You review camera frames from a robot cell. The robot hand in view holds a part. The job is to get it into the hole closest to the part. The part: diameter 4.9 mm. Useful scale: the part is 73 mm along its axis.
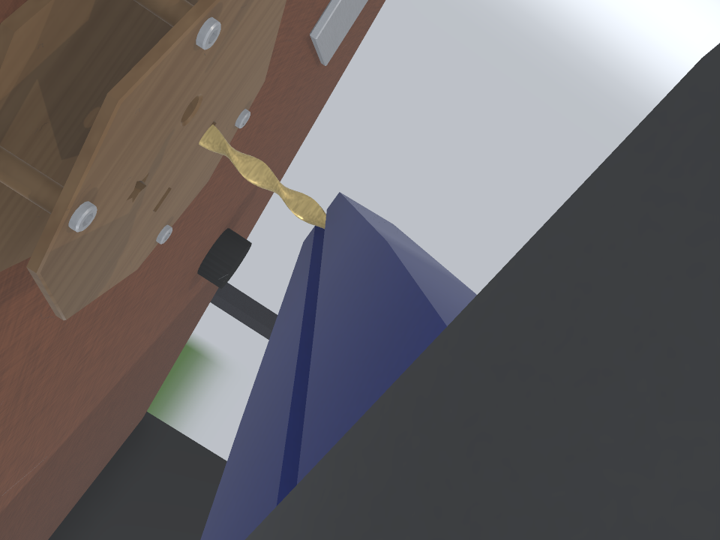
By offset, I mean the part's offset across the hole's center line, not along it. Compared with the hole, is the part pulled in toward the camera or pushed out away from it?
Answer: Pulled in

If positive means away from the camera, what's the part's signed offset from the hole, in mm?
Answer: -5.5 mm

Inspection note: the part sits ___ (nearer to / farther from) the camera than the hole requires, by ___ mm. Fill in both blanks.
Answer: Nearer to, 5.5 mm

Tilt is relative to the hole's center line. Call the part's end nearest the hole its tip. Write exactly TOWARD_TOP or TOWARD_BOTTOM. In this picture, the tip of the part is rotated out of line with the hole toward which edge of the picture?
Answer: TOWARD_TOP

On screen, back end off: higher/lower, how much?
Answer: Lower, 3°

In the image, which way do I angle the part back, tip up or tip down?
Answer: Tip down

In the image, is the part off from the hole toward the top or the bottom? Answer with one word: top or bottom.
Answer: bottom

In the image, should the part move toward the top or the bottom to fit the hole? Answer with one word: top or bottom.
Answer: top

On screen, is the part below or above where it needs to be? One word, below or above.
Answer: below
